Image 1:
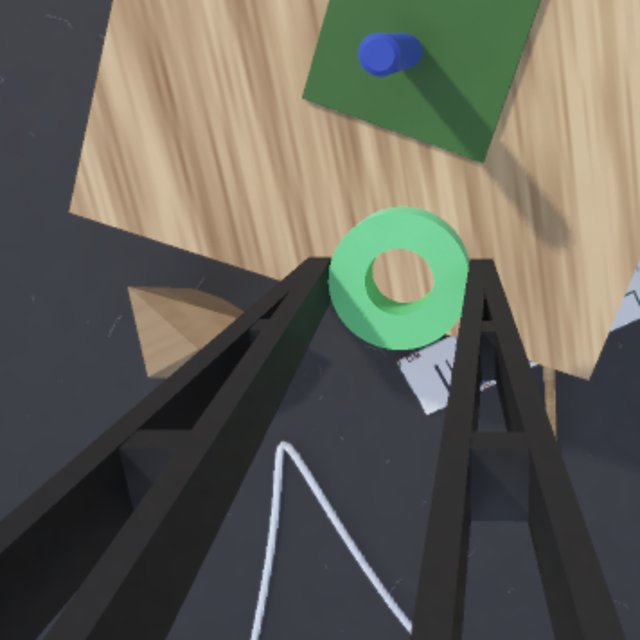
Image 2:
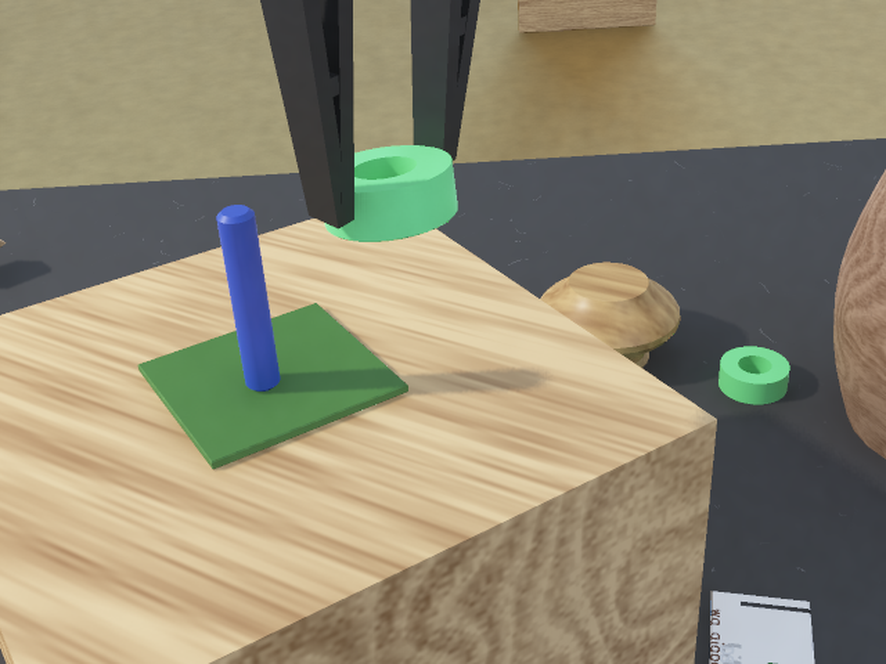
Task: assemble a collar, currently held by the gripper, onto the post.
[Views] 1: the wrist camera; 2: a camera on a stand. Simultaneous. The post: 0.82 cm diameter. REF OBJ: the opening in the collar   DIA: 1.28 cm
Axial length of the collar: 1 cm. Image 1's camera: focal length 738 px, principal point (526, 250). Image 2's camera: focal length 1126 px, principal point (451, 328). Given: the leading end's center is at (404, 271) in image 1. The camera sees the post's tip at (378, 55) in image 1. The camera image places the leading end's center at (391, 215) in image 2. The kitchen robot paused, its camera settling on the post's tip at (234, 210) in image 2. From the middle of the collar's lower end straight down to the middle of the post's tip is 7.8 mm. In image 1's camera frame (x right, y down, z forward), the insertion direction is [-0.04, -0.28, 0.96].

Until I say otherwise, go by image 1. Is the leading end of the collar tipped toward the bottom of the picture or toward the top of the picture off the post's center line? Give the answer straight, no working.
Down
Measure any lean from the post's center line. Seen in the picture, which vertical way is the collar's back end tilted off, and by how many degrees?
Up, 6.2°
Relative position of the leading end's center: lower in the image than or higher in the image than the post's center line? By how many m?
Lower, 0.042 m
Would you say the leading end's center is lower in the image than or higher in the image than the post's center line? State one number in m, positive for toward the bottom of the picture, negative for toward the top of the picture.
0.042
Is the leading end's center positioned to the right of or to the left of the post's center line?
Right
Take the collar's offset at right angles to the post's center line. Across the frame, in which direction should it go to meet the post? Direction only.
left
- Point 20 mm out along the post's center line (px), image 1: (360, 57)
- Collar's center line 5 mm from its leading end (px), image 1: (402, 276)
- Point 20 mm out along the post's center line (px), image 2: (220, 123)
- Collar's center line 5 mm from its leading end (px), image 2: (387, 191)
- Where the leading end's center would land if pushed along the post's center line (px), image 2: (394, 251)
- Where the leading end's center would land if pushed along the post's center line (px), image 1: (409, 260)
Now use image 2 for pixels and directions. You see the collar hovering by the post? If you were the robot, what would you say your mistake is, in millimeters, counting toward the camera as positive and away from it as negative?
+27 mm
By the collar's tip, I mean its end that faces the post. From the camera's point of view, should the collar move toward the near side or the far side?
Toward the far side.
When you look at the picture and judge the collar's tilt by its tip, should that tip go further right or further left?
The tip should go further left.
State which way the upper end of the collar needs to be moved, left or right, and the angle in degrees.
Right, 3.3 degrees
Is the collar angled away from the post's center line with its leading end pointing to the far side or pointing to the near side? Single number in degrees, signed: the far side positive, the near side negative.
-5.5
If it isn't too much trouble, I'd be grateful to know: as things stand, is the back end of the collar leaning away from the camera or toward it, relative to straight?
Away
